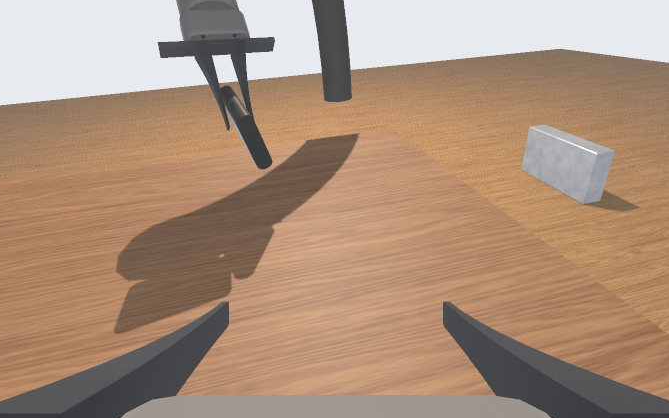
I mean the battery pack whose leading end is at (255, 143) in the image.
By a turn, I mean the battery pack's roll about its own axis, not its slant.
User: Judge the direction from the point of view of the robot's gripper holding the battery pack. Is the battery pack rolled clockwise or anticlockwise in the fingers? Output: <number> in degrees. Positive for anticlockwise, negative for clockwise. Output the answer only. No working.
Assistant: -19
